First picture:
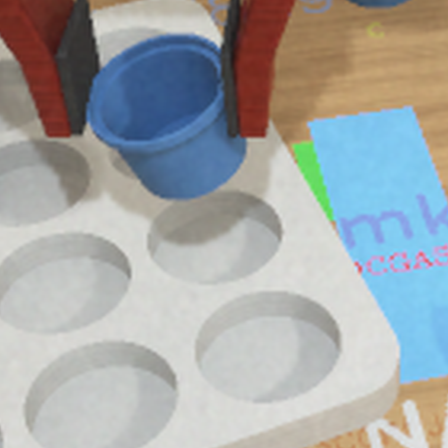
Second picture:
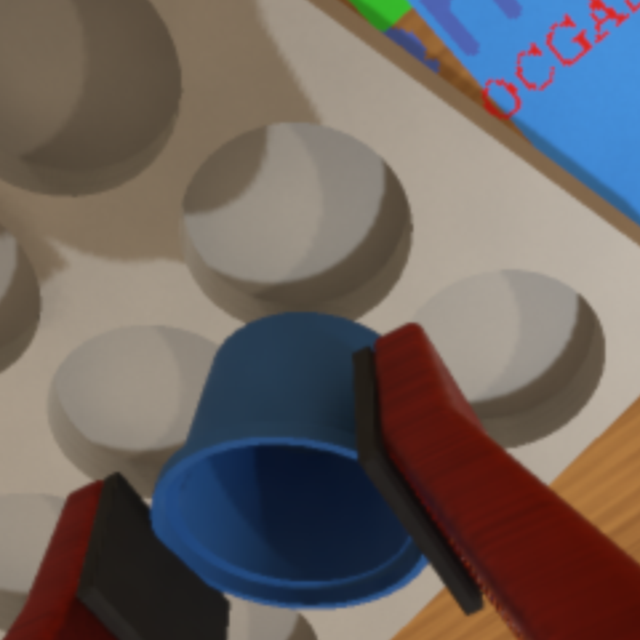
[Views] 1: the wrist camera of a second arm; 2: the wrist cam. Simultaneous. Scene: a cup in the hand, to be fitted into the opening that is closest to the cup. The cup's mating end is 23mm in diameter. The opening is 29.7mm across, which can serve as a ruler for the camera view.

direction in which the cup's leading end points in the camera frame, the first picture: [0.22, 0.59, 0.78]
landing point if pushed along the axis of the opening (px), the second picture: [308, 269]
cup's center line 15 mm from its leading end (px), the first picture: [165, 105]
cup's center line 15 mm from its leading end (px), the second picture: [298, 492]
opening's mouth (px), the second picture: [296, 234]
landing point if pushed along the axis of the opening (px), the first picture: [207, 251]
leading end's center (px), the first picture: [192, 155]

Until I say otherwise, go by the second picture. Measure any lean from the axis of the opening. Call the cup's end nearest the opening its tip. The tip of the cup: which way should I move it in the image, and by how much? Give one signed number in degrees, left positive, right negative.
7°
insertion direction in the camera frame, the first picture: [0.00, 0.71, 0.71]

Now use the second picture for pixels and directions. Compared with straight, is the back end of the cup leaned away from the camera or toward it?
Away from the camera

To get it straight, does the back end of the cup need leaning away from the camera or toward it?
Toward the camera
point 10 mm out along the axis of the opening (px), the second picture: [297, 272]
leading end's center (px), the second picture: [313, 387]

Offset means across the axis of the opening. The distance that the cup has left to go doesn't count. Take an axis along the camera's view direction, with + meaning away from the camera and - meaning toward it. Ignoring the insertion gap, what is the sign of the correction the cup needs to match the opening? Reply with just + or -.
-

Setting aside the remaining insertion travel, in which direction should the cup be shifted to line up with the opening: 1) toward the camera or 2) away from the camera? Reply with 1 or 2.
1
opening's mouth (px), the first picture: [215, 235]
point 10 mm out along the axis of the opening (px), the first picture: [210, 202]
